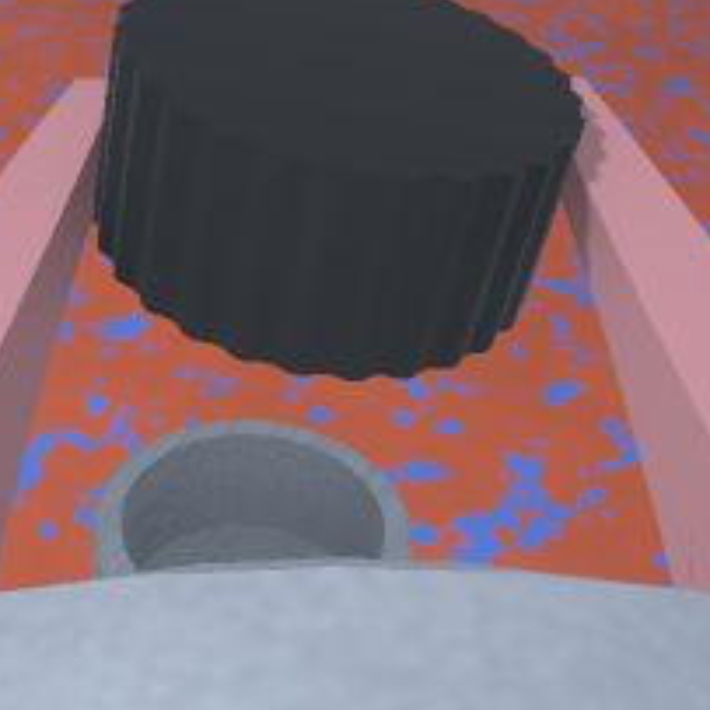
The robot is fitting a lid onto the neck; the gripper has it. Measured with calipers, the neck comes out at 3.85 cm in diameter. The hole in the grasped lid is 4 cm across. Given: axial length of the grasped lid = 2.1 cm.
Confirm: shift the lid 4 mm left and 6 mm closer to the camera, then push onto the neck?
Not yet. Tilt the lid's rear end 5.9° left, pivoting on its leading end. Then make that move, and push it straight on.
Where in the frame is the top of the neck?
(253, 521)
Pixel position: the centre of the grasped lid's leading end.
(313, 234)
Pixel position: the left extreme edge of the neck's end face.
(99, 505)
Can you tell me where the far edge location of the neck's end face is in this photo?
(263, 421)
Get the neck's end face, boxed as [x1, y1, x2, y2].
[97, 420, 407, 642]
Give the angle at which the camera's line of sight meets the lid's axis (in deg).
57.2
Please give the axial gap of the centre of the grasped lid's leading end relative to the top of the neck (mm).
38
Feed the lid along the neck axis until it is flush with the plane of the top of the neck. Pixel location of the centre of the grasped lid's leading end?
(288, 490)
